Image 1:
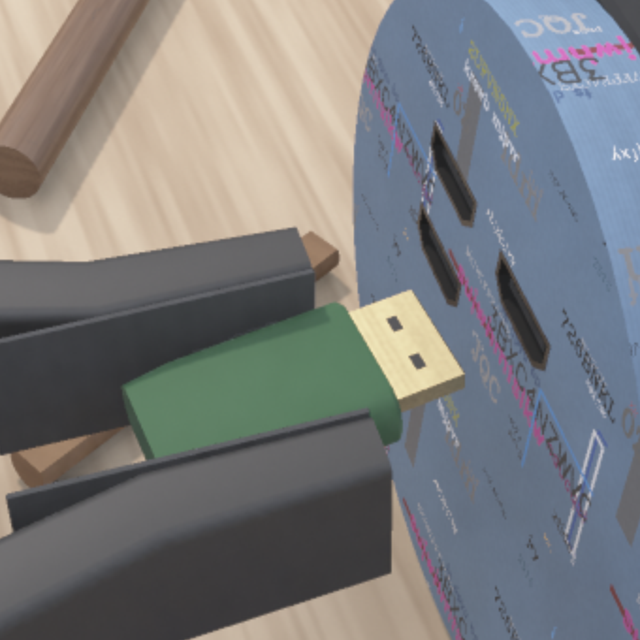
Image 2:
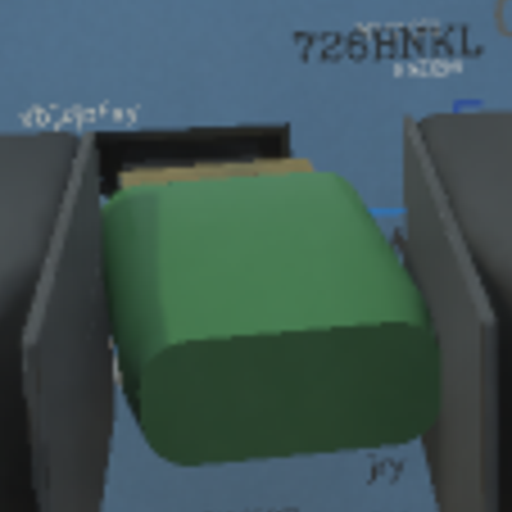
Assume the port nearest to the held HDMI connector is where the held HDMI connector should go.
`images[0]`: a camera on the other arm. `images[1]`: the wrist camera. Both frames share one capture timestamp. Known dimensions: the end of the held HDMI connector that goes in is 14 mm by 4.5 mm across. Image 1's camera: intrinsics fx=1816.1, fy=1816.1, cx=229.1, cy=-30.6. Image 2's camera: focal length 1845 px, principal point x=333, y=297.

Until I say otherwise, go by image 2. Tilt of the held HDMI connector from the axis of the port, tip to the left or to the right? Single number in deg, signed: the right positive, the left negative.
-7
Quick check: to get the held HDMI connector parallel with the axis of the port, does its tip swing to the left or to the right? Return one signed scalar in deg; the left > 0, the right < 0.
-7
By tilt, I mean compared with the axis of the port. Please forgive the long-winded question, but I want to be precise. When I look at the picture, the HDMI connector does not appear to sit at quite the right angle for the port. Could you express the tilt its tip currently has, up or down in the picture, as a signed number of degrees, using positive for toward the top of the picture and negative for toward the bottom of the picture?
+8°
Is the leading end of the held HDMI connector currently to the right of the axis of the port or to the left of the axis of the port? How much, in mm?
2.1 mm right
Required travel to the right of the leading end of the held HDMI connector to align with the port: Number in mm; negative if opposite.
-2.1
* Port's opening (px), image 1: x=520, y=315
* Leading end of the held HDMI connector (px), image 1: x=438, y=342
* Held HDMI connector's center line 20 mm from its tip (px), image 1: x=284, y=400
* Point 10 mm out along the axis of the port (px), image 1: x=443, y=327
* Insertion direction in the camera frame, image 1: [0.97, -0.10, 0.23]
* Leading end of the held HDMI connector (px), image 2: x=215, y=192
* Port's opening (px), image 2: x=191, y=169
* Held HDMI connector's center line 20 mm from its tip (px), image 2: x=252, y=287
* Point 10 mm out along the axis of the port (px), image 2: x=187, y=190
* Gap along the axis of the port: 11.3 mm
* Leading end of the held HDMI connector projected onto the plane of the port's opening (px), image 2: x=217, y=168
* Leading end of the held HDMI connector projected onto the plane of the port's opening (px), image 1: x=527, y=328
